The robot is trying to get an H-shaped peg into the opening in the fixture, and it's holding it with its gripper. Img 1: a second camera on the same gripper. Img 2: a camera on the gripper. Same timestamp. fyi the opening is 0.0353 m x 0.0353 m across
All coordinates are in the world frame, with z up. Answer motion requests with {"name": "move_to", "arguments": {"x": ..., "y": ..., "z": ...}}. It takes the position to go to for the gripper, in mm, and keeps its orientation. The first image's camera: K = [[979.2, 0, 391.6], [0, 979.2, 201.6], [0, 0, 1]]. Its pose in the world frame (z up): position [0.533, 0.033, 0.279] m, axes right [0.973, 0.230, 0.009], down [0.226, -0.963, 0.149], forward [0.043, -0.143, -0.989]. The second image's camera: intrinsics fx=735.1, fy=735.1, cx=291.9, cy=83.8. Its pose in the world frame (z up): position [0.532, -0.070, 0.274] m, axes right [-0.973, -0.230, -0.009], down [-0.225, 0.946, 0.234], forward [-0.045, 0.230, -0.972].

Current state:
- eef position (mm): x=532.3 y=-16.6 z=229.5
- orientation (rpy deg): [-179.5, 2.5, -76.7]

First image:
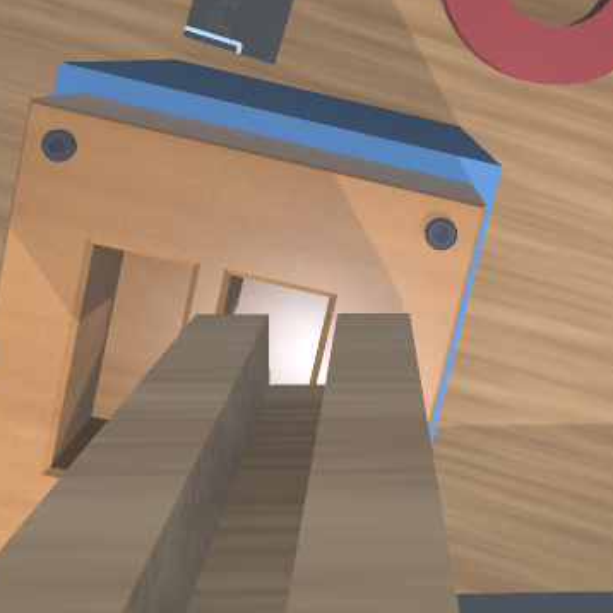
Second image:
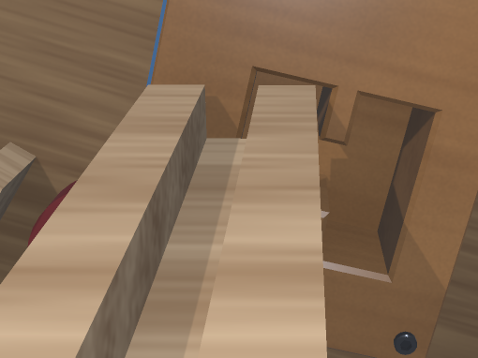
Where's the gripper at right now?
x=532.3 y=-16.6 z=229.5
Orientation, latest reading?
[-179.5, 2.5, -76.7]
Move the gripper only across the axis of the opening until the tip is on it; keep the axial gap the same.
{"name": "move_to", "arguments": {"x": 514.3, "y": -16.7, "z": 229.5}}
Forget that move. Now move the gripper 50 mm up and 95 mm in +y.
{"name": "move_to", "arguments": {"x": 532.3, "y": 78.4, "z": 279.5}}
